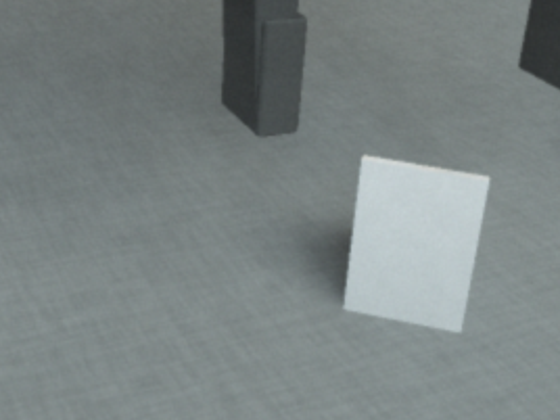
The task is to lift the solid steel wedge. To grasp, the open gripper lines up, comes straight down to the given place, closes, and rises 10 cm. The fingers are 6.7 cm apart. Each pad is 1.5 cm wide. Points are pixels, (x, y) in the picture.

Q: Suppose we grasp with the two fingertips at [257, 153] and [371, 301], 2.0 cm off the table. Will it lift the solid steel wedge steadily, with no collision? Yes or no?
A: No
